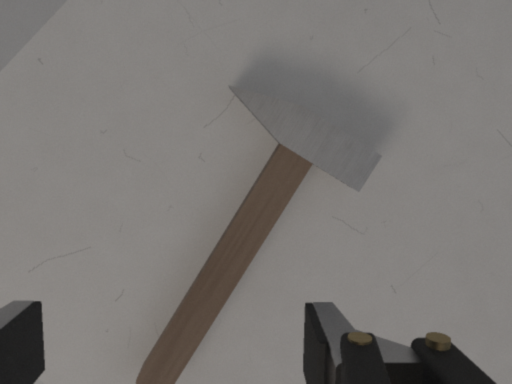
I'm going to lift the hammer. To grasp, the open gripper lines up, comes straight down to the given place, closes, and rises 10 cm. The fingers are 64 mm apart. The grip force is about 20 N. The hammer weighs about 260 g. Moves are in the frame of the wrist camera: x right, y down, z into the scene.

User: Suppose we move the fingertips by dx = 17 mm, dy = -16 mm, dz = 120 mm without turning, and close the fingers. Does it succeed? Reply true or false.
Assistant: false

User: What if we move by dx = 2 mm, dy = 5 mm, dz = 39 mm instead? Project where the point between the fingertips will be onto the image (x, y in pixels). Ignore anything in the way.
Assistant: (200, 312)

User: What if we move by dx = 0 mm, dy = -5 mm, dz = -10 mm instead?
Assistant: (166, 326)

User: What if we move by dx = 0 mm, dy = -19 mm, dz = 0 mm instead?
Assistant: (174, 258)

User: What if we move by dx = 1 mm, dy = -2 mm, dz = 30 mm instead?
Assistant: (195, 300)

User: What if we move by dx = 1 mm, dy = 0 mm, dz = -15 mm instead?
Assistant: (166, 358)

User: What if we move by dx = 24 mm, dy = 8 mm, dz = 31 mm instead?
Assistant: (268, 330)

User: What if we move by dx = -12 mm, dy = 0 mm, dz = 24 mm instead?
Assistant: (150, 310)
